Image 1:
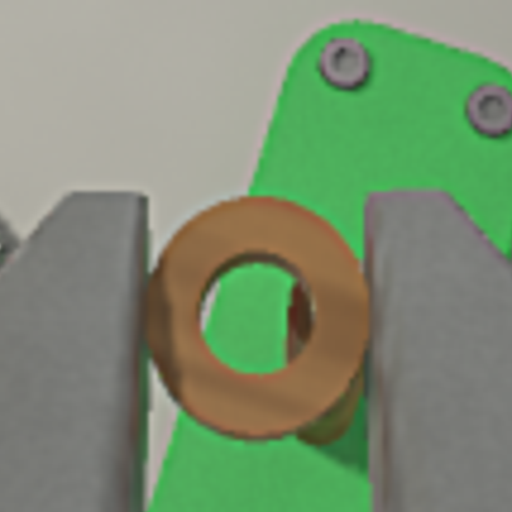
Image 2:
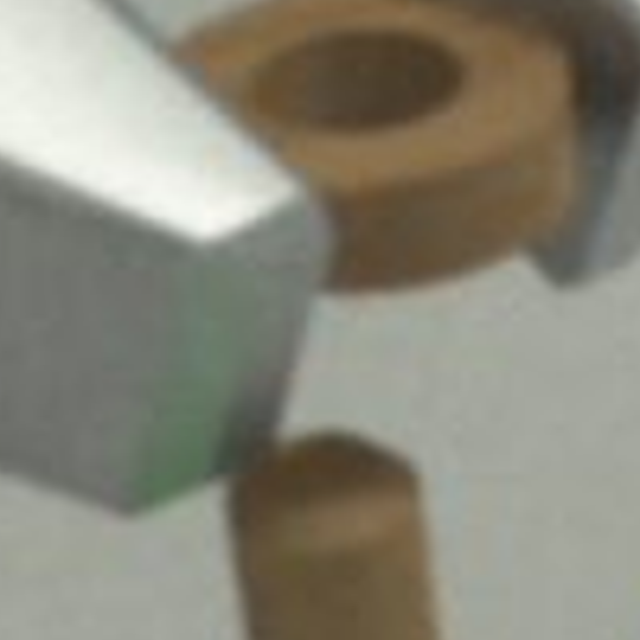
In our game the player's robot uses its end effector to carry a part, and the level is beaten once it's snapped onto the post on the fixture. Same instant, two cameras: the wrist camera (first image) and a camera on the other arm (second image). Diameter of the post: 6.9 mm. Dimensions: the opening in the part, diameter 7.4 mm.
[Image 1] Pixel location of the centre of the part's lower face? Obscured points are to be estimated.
(257, 323)

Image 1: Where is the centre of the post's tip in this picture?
(338, 303)

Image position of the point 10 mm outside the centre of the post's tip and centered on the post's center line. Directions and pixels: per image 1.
(343, 277)

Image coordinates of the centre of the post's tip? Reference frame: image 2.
(318, 467)

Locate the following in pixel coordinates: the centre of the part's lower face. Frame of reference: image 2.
(372, 191)

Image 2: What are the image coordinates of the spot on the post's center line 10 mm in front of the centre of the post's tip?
(283, 226)

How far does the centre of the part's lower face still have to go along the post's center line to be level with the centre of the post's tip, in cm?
0.8 cm

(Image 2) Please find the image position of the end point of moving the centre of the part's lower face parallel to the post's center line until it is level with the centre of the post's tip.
(396, 375)

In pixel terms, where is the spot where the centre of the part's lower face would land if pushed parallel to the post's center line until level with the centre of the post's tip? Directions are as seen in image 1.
(257, 341)

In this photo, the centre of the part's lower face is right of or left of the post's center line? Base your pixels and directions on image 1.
left

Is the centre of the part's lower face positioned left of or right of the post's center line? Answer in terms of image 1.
left

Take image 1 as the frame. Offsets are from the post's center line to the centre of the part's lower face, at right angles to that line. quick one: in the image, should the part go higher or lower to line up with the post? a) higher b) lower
a

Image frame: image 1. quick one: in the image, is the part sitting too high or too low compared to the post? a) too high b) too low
b
